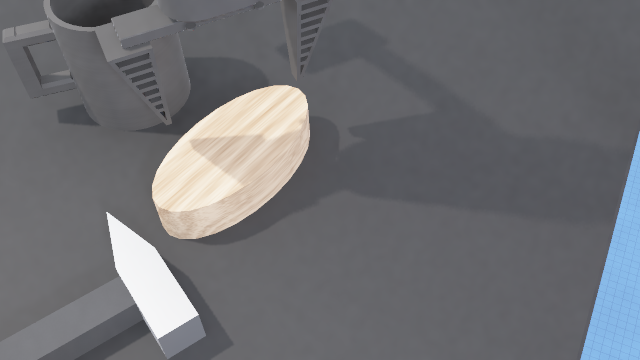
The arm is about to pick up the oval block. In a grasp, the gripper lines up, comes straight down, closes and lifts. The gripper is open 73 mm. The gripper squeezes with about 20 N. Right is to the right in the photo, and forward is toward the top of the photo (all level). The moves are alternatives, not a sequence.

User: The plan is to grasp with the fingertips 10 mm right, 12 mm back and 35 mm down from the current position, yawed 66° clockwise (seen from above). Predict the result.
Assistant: It's held firmly, and lifts cleanly.

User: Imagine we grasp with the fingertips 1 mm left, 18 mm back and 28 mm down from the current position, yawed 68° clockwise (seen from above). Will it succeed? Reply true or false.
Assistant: true

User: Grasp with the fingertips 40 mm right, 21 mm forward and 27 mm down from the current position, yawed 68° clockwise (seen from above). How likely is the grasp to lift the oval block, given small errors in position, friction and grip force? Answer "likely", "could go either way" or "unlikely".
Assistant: unlikely

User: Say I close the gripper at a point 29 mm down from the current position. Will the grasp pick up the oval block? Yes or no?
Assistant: No

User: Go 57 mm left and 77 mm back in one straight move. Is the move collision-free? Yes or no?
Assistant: Yes

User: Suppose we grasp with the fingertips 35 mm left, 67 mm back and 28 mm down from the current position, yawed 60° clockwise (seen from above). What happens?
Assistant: A finger catches its edge, and pushes it aside.

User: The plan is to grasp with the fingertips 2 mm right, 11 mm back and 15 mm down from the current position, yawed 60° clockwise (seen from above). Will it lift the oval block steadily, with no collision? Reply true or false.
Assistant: false

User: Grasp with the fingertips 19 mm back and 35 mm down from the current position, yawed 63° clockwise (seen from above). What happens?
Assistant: It's held firmly, and lifts cleanly.

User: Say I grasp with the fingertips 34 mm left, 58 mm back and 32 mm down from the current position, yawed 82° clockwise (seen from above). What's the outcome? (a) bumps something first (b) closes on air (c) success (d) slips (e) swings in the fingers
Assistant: d

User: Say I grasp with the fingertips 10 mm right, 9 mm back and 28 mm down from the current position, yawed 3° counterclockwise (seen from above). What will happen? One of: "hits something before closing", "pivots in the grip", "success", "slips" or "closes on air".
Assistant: hits something before closing
